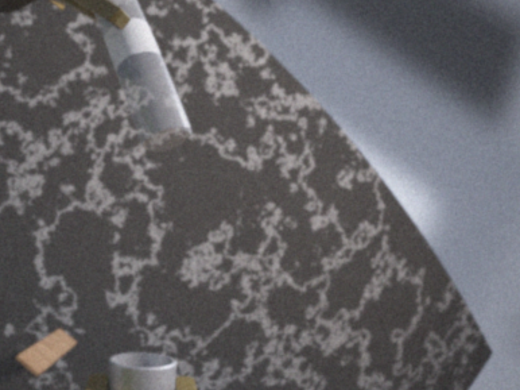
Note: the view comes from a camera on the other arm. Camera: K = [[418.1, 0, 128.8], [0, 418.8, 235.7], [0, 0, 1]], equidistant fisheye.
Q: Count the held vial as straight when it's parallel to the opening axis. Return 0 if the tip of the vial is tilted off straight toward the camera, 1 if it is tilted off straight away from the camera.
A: 0
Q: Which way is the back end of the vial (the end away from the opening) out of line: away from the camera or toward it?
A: Away from the camera
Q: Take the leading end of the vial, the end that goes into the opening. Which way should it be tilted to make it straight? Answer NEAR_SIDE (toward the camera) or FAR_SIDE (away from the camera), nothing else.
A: FAR_SIDE
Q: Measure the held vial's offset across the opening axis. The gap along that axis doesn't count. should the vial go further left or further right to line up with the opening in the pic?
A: further left
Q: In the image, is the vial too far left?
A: No
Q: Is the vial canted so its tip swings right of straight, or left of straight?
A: Right
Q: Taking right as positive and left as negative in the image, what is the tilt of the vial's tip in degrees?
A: 20°
